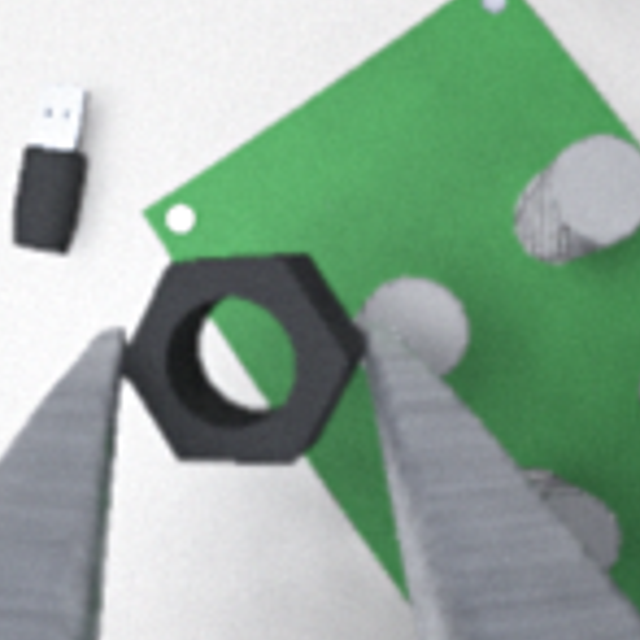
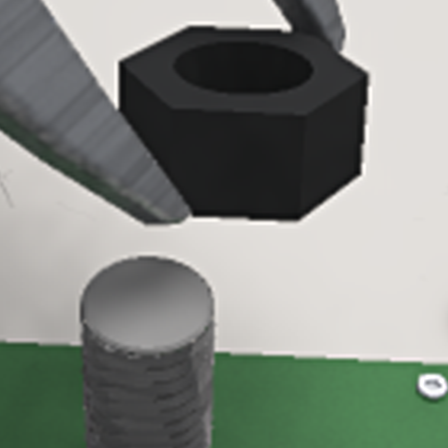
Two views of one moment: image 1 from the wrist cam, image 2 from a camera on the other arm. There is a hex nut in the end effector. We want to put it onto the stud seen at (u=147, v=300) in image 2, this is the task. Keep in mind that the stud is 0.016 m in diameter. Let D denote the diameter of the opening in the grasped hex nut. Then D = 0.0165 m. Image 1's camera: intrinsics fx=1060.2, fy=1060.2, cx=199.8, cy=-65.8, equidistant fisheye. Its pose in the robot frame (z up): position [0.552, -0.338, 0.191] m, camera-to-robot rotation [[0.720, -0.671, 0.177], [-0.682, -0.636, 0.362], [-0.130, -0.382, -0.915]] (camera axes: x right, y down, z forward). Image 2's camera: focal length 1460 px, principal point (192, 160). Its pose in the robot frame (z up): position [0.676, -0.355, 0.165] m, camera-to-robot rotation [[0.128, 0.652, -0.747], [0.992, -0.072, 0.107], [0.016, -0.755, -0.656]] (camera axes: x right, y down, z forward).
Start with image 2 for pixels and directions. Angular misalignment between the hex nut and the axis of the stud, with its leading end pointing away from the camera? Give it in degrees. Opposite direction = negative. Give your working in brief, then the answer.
Leading end at (239, 170)
10 mm back along its center line: (242, 94)
If it were straight, that would be at (242, 106)
The difference has a component of 13.5 px away from the camera
At about 5.3 px/mm, that's 13.5 / 5.3 = 2.5 mm
Its tail end leans asin(2.5 / 10) = 14° that way, so its leading end points towards the camera
Answer: -14
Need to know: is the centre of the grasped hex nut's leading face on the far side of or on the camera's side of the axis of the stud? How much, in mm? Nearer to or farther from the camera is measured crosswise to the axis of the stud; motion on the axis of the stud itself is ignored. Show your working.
Leading end at (239, 170), stud at (147, 300)
Gap along the axis ≈ 4.8 mm
Pushed straight on, it lands at (237, 199)
Its miss has a component of 103.4 px away from the camera
Scale that way ≈ 5.88 px/mm
Offset = 103.4 / 5.88 = 17.6 mm
Answer: 17.6 mm to the far side
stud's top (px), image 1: (411, 332)
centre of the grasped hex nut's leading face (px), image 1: (260, 348)
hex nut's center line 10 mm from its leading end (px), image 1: (237, 359)
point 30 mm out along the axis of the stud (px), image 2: (146, 95)
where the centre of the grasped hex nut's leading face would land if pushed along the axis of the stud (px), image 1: (263, 348)
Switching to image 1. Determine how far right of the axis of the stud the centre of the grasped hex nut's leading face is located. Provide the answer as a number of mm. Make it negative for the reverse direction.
-20.4
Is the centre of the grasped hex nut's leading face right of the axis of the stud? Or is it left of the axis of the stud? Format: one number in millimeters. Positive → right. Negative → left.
-20.4
